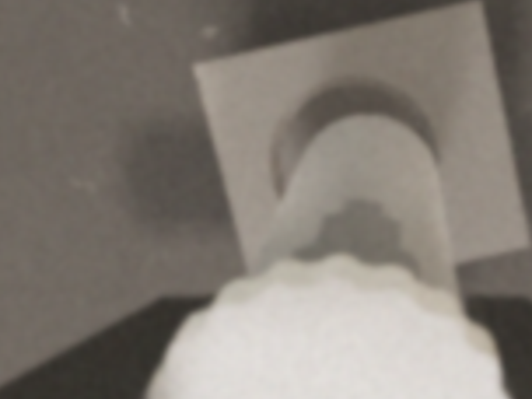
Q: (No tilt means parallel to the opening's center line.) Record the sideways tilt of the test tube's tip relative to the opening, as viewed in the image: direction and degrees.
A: Right, 4.4°

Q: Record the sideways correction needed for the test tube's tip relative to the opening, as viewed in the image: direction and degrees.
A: Left, 4.4°

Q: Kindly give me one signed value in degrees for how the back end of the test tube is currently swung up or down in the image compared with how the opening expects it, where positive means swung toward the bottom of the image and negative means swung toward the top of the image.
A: +5.9°

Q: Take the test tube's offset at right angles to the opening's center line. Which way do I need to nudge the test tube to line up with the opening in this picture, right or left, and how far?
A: Left, 2.5 mm

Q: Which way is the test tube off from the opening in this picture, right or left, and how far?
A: Right, 2.5 mm

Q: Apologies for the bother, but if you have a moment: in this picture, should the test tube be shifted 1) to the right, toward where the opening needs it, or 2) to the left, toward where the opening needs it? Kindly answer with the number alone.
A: 2

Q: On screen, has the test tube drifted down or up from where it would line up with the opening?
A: Down

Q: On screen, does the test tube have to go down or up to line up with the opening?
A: Up
